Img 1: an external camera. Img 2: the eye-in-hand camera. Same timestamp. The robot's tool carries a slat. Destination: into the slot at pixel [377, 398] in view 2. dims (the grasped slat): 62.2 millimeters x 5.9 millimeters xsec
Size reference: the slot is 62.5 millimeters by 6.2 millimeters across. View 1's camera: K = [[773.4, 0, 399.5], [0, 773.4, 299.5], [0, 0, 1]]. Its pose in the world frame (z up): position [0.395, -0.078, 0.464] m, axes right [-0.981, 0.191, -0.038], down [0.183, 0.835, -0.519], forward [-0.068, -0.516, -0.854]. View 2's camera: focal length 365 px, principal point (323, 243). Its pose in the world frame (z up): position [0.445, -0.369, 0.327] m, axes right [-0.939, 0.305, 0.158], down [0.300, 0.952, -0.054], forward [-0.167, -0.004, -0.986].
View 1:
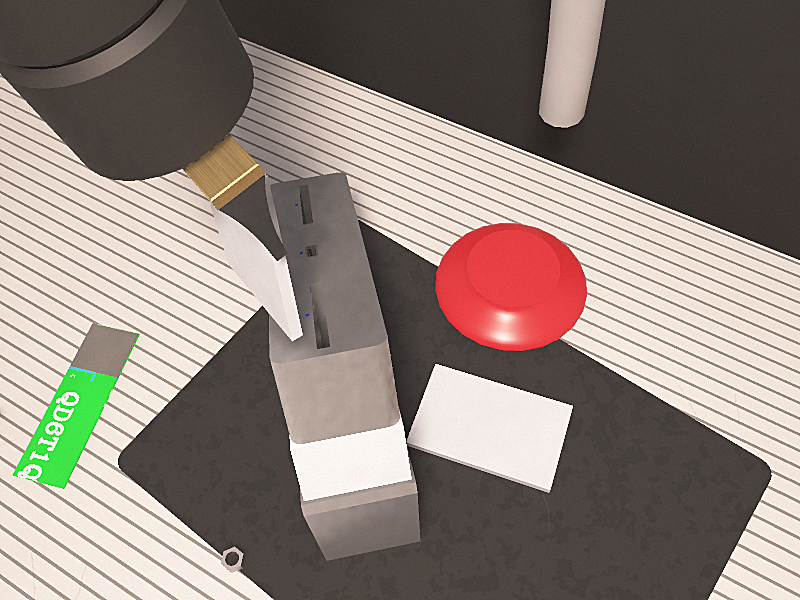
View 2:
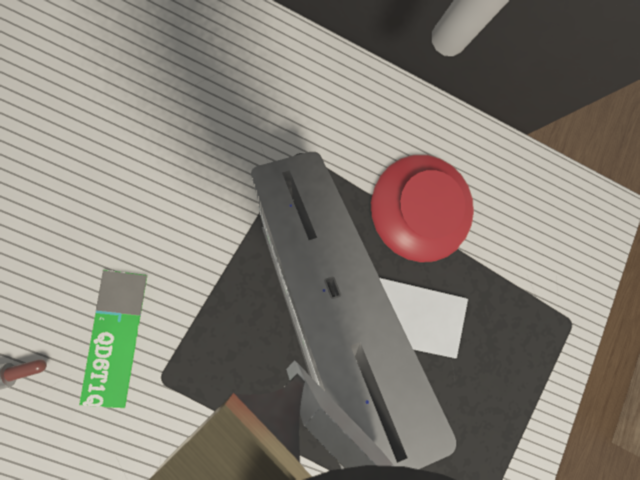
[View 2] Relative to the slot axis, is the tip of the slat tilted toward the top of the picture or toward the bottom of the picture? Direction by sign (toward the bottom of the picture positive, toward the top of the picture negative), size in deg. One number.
-17.3
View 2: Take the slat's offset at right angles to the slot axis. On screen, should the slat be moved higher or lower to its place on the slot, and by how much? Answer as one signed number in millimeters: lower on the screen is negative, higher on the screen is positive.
+6.5 mm
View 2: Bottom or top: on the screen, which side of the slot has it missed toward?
bottom
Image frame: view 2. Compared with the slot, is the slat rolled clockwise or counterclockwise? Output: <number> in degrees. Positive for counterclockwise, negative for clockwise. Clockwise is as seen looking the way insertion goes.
26.4
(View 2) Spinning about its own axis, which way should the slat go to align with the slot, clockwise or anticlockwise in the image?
It should go clockwise.
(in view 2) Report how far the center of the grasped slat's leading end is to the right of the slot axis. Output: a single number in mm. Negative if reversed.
-24.2
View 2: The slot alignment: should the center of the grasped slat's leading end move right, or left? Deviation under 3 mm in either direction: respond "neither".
right
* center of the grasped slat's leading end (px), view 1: (264, 298)
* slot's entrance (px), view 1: (319, 313)
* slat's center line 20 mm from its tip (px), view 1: (257, 271)
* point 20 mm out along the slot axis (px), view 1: (312, 278)
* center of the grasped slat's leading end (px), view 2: (333, 409)
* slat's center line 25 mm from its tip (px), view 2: (343, 423)
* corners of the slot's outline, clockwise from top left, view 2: (350, 345), (360, 341), (408, 458), (396, 463)
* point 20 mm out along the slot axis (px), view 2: (382, 393)
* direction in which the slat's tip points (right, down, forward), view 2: [-0.14, 0.20, 0.97]
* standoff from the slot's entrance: 12.7 mm
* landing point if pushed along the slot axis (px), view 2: (332, 411)
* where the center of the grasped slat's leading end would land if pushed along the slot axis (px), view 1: (269, 320)
